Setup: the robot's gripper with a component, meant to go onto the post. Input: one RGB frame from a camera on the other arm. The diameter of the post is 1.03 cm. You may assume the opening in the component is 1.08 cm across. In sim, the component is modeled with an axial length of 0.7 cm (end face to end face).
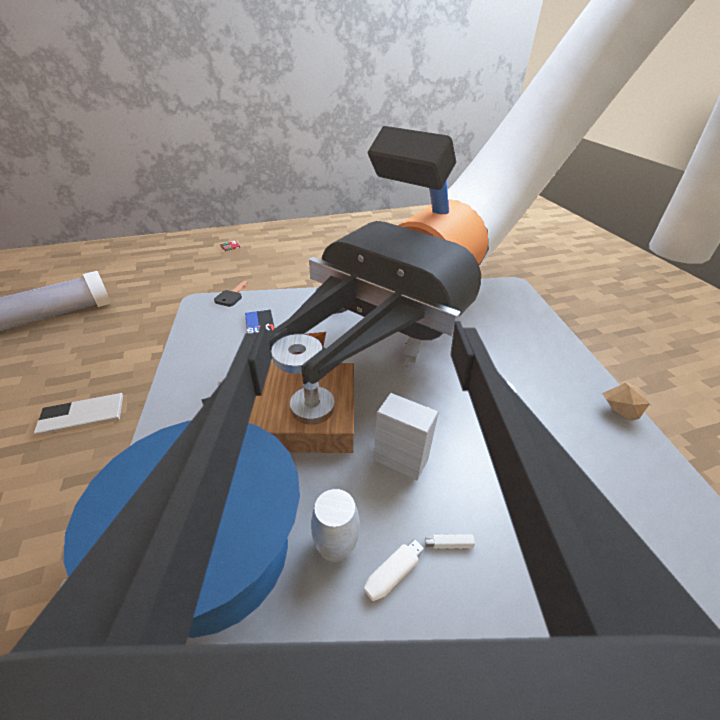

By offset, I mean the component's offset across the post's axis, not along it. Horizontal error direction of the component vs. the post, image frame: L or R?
L

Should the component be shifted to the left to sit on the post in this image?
No

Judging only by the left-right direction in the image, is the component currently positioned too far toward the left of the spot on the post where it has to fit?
Yes

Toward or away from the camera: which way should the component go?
Away from the camera

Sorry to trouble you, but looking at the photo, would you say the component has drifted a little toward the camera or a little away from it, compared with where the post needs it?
toward
